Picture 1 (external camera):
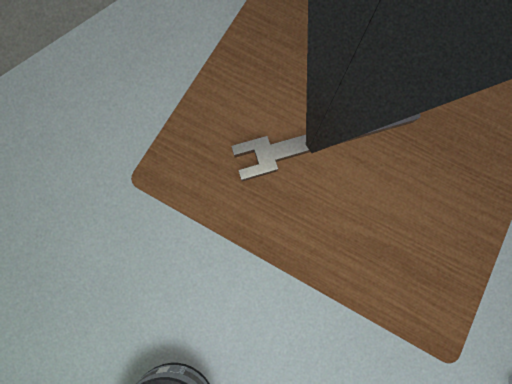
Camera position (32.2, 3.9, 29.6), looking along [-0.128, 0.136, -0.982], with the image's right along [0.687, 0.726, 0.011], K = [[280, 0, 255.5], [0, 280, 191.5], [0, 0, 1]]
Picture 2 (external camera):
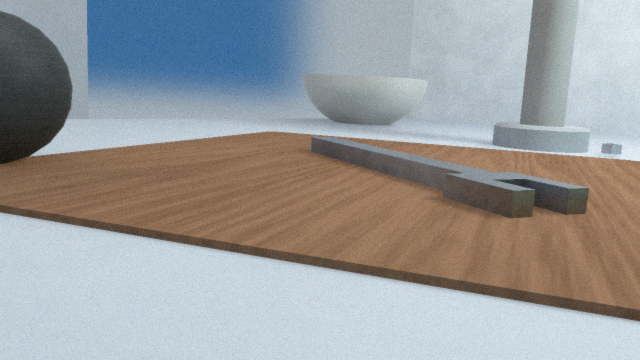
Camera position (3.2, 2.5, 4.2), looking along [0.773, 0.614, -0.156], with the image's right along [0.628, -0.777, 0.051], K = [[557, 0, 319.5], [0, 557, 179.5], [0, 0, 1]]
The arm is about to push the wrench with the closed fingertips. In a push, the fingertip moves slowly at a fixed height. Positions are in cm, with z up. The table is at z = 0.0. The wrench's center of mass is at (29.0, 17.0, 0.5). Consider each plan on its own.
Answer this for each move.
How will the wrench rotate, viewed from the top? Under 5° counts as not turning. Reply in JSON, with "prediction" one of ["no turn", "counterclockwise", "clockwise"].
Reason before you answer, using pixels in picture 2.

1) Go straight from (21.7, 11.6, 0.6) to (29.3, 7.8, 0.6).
Center of mass: (410, 166)
Path: (437, 196) to (599, 190)
Looking along the push, its line passes 8.1 cm right of the center of mass.
Pushing on the right turns it counterclockwise.
Answer: {"prediction": "counterclockwise"}

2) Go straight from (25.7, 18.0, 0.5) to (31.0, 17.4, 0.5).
Center of mass: (410, 166)
Path: (359, 168) to (421, 162)
Looking along the push, its line passes 0.7 cm left of the center of mass.
Pushing on the left turns it clockwise.
Answer: {"prediction": "clockwise"}
